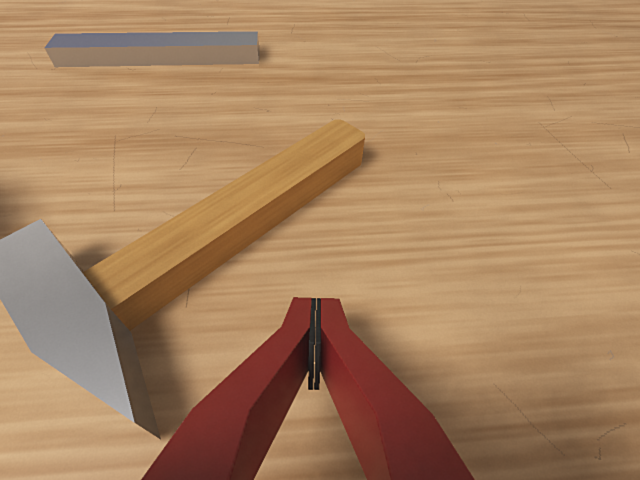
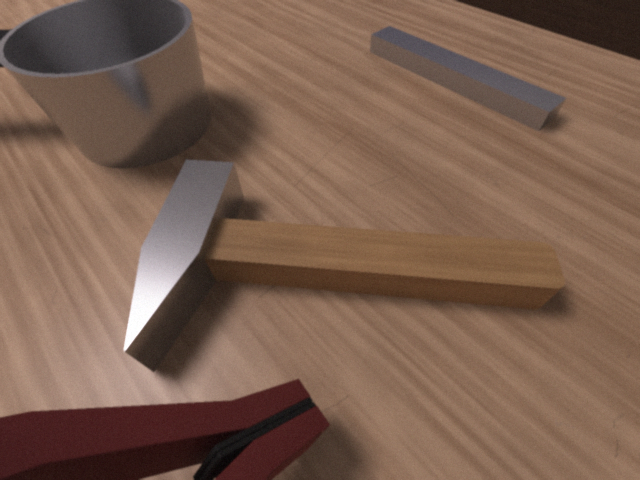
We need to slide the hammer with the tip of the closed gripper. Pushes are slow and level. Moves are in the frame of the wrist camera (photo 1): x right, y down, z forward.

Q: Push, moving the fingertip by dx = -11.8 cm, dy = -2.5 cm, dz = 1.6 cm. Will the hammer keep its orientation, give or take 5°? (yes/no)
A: no
